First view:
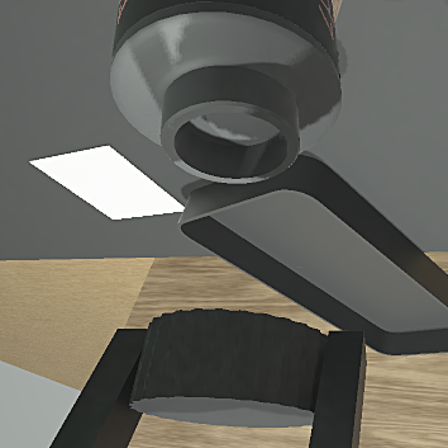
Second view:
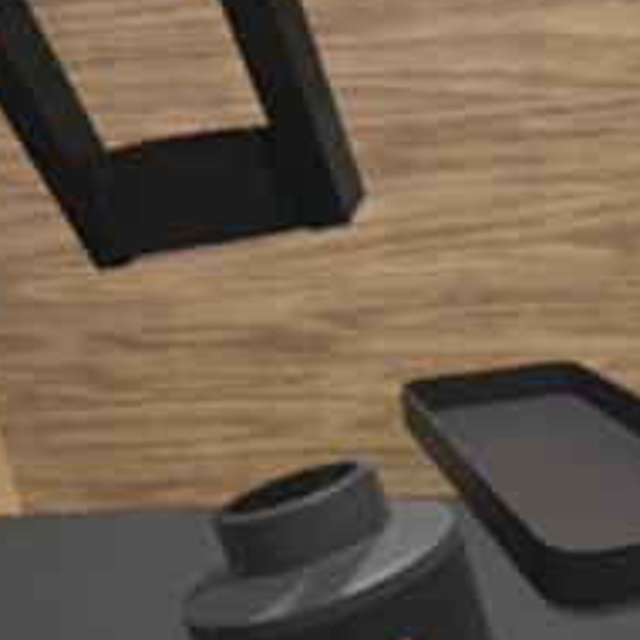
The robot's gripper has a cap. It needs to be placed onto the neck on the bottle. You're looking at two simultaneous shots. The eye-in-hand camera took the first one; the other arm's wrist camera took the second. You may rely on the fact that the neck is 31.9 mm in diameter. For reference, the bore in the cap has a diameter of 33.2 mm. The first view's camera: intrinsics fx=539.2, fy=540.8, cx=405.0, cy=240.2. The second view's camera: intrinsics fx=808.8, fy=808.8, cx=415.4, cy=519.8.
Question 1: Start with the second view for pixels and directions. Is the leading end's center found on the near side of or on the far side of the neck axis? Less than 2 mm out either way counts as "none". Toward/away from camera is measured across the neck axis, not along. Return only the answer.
Far side
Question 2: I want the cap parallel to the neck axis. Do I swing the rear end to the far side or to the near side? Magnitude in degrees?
5.5 deg to the far side
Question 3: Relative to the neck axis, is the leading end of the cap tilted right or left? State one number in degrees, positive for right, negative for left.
-7.8
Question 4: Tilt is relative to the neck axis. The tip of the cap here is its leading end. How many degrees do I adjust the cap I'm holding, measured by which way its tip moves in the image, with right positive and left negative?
7.8°
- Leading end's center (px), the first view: (243, 337)
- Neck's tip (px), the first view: (232, 148)
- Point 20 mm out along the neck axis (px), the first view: (232, 221)
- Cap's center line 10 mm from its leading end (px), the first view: (235, 385)
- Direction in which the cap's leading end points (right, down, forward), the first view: [0.03, -0.89, 0.45]
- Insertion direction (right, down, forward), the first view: [-0.14, -0.89, 0.44]
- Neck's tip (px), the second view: (291, 487)
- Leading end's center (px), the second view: (221, 242)
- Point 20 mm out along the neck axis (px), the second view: (253, 384)
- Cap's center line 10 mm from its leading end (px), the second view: (208, 183)
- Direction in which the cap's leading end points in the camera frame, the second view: [0.15, 0.93, 0.34]
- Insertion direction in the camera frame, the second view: [0.30, 0.91, 0.27]
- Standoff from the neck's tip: 45.0 mm
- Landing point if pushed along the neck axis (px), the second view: (306, 475)
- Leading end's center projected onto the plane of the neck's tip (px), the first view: (242, 164)
